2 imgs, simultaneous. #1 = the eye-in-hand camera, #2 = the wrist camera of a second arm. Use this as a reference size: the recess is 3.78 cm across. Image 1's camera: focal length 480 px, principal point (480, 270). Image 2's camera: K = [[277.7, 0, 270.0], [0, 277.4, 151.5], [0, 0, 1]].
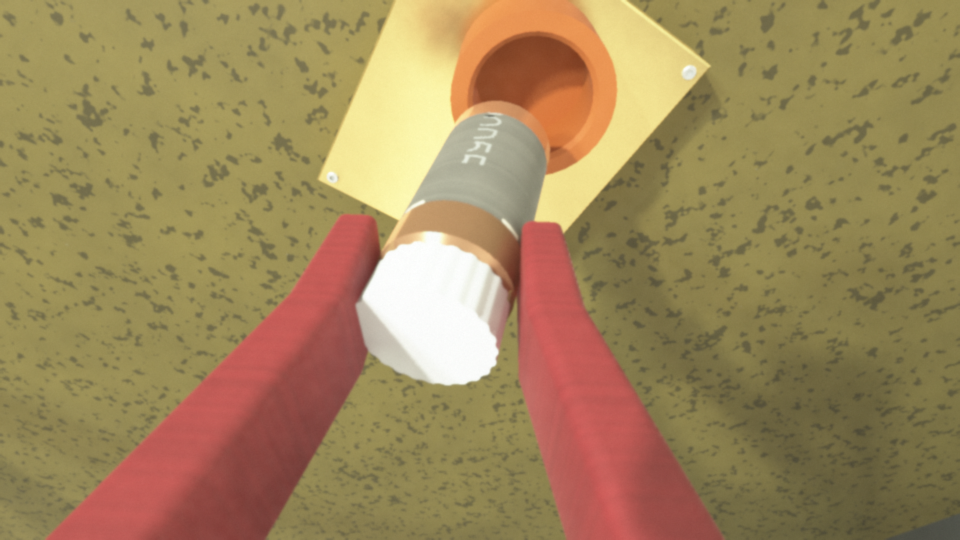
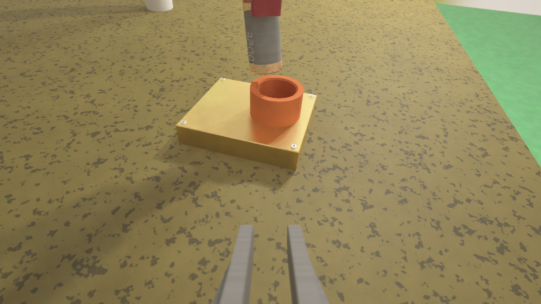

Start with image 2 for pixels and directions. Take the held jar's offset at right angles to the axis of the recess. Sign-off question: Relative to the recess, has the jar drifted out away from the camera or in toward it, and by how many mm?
Out away from the camera, 6.7 mm
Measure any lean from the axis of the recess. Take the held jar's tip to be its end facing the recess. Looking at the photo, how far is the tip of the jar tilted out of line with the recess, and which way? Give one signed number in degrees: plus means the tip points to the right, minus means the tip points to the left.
7°
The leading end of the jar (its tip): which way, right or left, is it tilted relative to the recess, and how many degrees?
Right, 7°
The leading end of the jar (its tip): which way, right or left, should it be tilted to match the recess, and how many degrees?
Left, 7°
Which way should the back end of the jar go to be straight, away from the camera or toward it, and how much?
Toward the camera, 9 degrees.
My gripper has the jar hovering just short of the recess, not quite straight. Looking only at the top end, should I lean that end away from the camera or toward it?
Toward the camera.
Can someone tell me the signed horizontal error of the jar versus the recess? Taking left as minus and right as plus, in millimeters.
-11.3 mm
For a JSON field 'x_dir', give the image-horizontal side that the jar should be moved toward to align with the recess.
right
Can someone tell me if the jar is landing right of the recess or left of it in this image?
It's landing left of it.
